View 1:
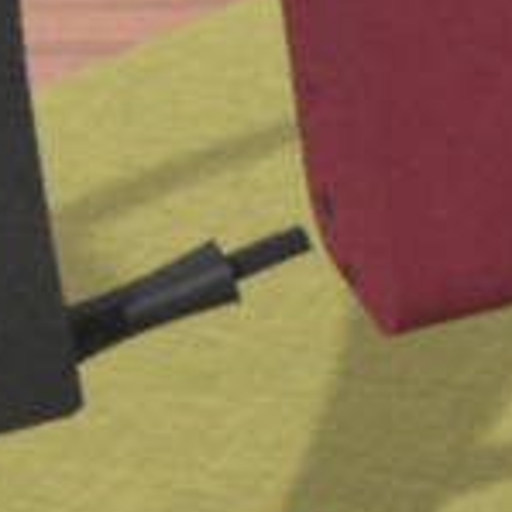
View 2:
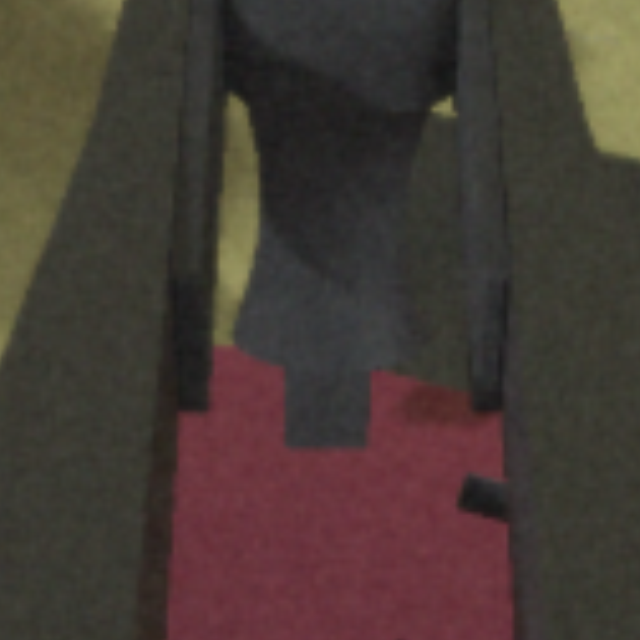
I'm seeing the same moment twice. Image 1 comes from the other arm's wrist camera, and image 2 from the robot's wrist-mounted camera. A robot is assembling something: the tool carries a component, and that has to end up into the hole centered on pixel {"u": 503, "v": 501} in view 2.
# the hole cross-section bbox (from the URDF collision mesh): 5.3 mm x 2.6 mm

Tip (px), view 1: (305, 236)
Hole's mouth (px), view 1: (327, 207)
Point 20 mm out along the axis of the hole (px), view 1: (128, 250)
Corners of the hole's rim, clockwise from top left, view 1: (319, 187), (332, 204), (335, 227), (322, 209)
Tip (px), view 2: (326, 435)
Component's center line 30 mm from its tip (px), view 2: (340, 22)
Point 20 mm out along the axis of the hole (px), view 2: (520, 292)
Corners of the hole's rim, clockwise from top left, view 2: (467, 473), (550, 496), (541, 531), (456, 507)
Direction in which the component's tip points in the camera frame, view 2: [-0.03, 0.89, 0.45]
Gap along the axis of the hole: 4.7 mm
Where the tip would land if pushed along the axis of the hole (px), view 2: (326, 481)
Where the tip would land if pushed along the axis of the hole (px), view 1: (353, 225)

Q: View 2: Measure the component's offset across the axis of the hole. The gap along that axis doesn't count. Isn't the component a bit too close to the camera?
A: No

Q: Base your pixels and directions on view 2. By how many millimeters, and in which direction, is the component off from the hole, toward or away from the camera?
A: 0.8 mm away from the camera

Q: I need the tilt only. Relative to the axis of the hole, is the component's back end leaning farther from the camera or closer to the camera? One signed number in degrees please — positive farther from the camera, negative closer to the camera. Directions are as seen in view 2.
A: 11

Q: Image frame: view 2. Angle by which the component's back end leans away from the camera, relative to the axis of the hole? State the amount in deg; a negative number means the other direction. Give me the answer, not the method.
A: 11

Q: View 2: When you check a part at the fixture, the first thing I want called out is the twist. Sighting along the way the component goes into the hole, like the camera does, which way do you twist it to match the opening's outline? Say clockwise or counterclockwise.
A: clockwise

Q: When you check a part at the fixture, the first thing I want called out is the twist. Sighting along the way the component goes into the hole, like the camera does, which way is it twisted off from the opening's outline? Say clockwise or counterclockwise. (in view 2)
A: counterclockwise

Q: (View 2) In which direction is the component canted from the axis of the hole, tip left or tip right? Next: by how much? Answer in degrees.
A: Left, 1°

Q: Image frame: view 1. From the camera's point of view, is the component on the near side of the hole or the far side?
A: The near side.

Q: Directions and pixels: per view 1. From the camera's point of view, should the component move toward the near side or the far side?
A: Toward the far side.

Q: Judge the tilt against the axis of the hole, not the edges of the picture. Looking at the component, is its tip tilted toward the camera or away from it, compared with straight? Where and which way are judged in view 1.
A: toward

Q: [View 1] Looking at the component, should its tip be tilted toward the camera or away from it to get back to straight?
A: away
